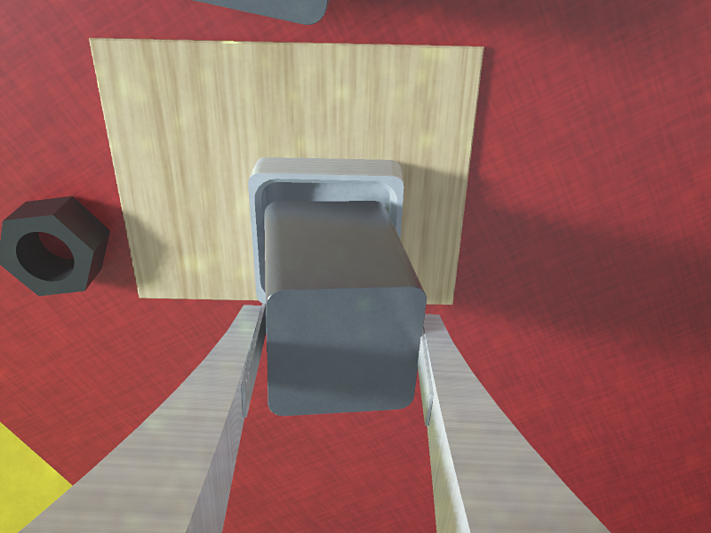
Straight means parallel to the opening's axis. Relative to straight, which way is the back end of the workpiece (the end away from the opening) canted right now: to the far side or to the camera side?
Camera side
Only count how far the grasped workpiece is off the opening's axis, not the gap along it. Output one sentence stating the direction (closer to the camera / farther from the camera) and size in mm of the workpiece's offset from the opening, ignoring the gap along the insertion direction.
The workpiece is 2.8 mm farther from the camera.
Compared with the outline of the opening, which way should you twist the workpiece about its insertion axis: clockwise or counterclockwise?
Twist it counterclockwise.
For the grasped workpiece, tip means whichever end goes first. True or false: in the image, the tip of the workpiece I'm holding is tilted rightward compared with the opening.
False
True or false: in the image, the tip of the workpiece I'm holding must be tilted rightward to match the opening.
True
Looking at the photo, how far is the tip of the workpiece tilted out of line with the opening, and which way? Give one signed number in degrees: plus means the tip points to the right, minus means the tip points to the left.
-8°
